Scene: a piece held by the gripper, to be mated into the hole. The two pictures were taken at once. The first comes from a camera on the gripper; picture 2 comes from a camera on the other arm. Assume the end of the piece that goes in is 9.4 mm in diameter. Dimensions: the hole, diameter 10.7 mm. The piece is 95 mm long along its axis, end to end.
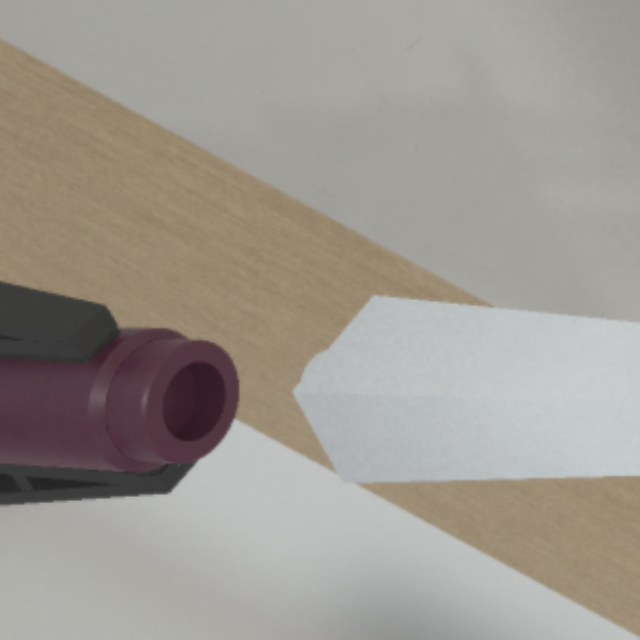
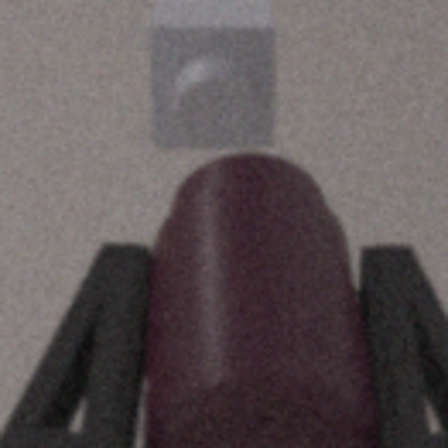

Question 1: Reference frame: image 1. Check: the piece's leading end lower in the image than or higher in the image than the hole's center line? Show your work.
Tip at (324, 385), hole at (195, 401)
Gap along the axis ≈ 23.2 mm
Pushed straight in, it lands at (184, 380)
Its miss has a component of 20.7 px up in the image
Scale that way ≈ 7.62 px/mm
Offset = 20.7 / 7.62 = 2.7 mm
Answer: higher
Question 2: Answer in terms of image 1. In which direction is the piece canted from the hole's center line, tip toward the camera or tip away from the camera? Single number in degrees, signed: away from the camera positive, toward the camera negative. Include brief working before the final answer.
If it were straight, the piece would be seen about 50° from end-on
It's seen about 50° from end-on
Its back end leans 50 - 50 = 0°
Answer: 0
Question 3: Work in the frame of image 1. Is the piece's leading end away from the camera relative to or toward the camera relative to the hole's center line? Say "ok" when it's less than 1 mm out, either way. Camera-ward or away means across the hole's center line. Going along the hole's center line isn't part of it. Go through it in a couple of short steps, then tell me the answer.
Image 1: tip at (324, 385), hole at (195, 401)
Image 2: tip at (213, 110), hole at (248, 215)
Let g be the gap along the axis, d the offset away from image 1's camera, and s the offset downward in image 1
s ≈ -2.7 mm
In image 1 it looks 14.6 mm out along the axis: 0.7 g + 0.71 d + 0.01 s = 14.6
In image 2 it looks 13.2 mm out along the axis: 0.57 g - 0.59 d + 0.57 s = 13.2
Solving: g = 23.4 mm, d = -2.4 mm
Answer: toward
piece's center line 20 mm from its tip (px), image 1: (456, 390)
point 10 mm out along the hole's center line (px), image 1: (253, 404)
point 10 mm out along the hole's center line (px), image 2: (245, 165)
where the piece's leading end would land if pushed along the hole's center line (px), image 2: (214, 218)
